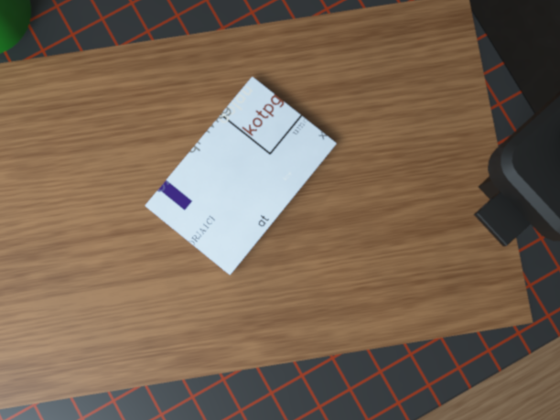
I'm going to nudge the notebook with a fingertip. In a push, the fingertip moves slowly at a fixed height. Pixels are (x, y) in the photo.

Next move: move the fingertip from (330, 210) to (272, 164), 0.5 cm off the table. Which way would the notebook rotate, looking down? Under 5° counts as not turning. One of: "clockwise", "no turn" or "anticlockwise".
anticlockwise
